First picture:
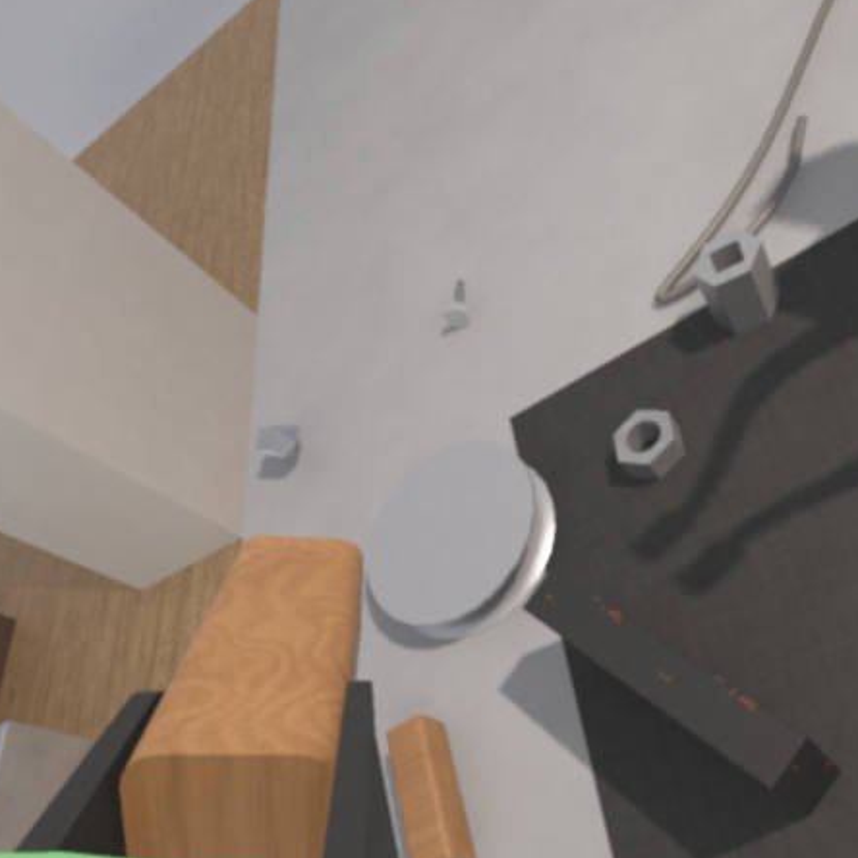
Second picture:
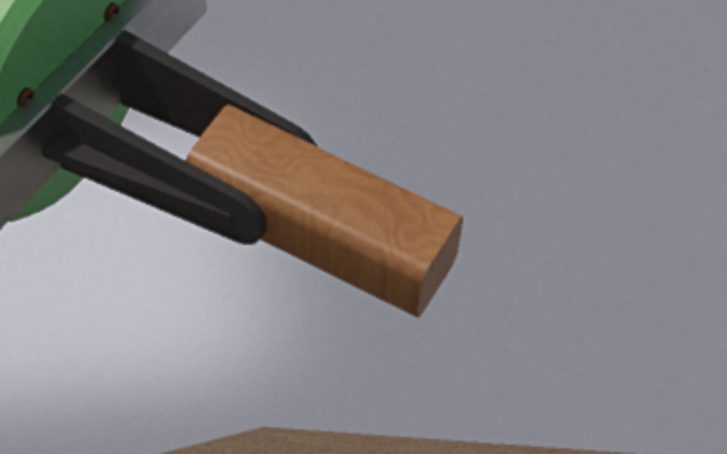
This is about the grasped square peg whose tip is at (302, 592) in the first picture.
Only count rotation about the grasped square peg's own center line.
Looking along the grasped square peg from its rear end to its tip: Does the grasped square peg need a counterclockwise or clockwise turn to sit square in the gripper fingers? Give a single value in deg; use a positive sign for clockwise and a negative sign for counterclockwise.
-4.6
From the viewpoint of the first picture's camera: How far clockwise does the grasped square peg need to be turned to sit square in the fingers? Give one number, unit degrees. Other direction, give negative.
-4.6
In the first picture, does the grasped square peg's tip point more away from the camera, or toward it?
away
